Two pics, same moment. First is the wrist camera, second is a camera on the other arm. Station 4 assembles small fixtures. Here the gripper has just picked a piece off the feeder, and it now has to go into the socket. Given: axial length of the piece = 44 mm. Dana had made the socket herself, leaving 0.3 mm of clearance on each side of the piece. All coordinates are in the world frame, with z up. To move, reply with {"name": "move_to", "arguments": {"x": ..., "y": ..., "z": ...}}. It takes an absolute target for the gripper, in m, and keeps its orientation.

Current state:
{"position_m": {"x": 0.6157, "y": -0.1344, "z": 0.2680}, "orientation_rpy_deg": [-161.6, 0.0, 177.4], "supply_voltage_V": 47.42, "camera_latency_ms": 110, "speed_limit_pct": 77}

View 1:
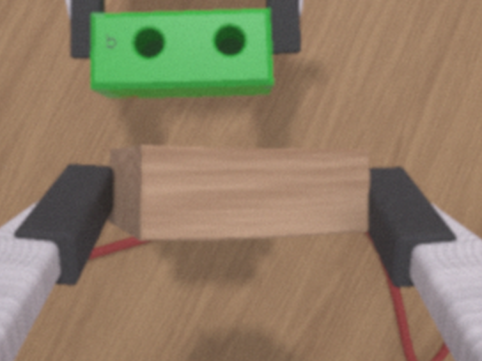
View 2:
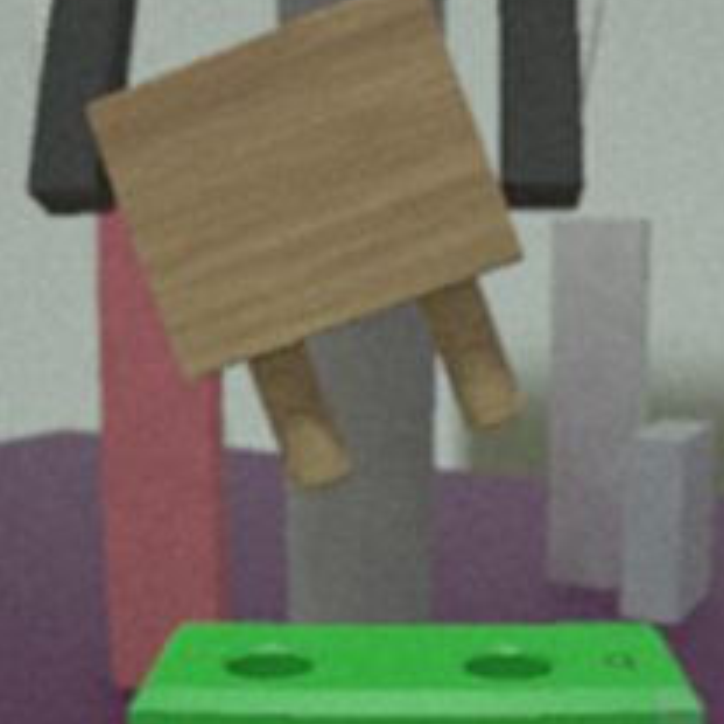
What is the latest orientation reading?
[-161.6, 0.0, 177.4]
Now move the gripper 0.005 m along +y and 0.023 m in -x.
{"name": "move_to", "arguments": {"x": 0.5927, "y": -0.1294, "z": 0.2680}}
